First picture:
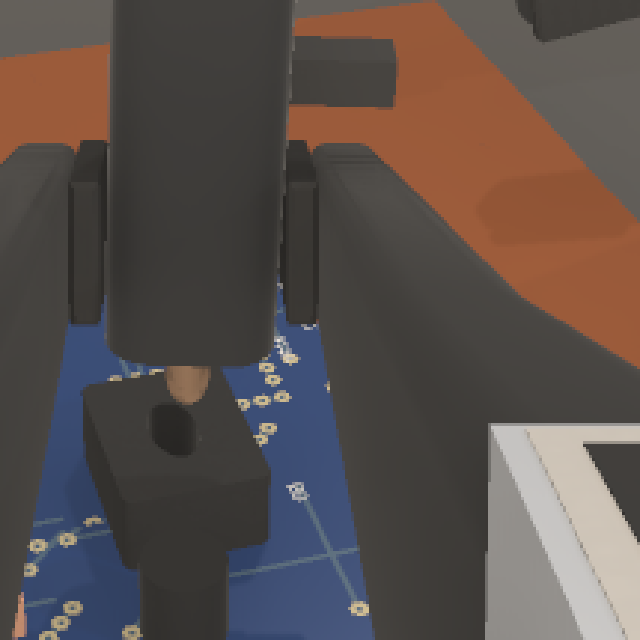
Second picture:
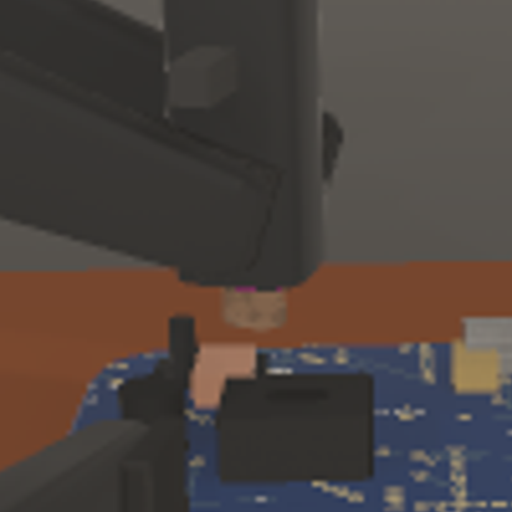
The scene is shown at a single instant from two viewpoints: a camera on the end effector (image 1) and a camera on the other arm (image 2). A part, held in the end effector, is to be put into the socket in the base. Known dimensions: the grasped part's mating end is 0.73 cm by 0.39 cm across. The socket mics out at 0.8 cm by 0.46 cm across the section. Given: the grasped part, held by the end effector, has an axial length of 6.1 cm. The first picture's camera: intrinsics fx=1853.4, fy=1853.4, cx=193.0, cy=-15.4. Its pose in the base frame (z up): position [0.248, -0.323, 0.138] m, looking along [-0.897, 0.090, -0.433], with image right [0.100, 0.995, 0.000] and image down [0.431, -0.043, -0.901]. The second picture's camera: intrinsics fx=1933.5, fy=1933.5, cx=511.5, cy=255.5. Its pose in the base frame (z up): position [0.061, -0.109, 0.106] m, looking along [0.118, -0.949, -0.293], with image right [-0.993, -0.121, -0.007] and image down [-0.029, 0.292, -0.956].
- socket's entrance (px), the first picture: (173, 429)
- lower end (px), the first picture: (187, 379)
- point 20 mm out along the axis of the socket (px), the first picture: (172, 248)
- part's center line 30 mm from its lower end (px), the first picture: (198, 80)
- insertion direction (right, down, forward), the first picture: [0.00, 0.90, 0.43]
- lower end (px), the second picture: (254, 322)
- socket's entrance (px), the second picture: (296, 395)
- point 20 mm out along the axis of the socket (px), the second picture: (289, 227)
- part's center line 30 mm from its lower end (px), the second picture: (243, 62)
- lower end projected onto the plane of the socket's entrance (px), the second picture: (258, 396)
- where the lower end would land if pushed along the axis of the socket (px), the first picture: (187, 458)

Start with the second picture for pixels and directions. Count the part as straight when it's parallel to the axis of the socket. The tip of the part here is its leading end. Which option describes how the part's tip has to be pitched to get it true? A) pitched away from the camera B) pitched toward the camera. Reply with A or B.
B

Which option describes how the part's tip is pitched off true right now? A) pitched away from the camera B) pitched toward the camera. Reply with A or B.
A

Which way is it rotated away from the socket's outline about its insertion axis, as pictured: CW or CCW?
CW

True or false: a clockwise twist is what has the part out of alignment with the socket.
True

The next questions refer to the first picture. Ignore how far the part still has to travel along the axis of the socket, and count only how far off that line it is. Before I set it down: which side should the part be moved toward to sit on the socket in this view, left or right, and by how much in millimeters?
Left, 1 millimeter
